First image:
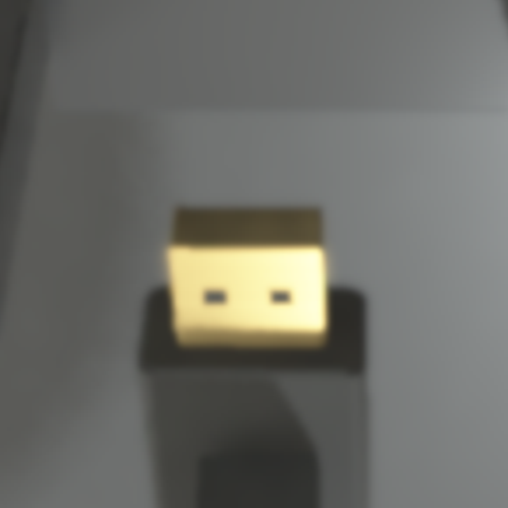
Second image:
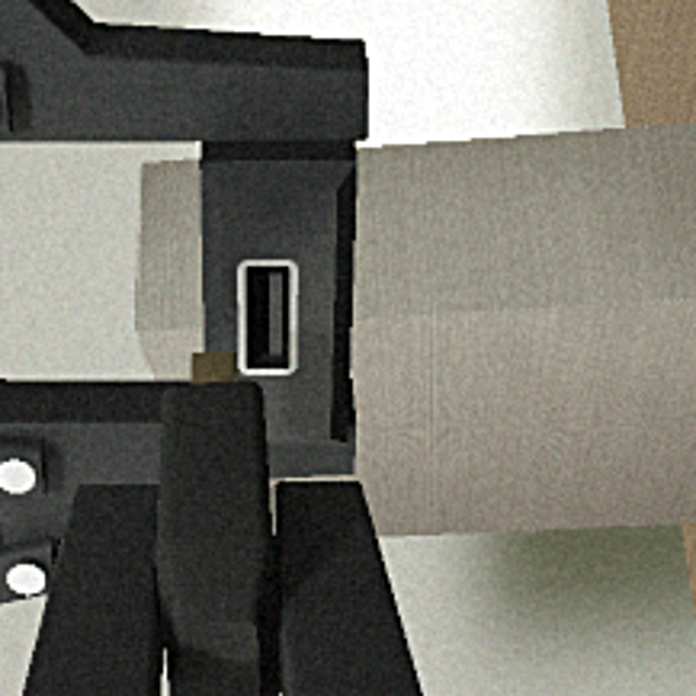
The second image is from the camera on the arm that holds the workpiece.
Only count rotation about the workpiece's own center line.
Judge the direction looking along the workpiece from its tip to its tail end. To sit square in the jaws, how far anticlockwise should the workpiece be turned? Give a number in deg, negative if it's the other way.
2
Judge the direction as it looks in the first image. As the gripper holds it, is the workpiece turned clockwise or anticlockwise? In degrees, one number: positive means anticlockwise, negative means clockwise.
-2
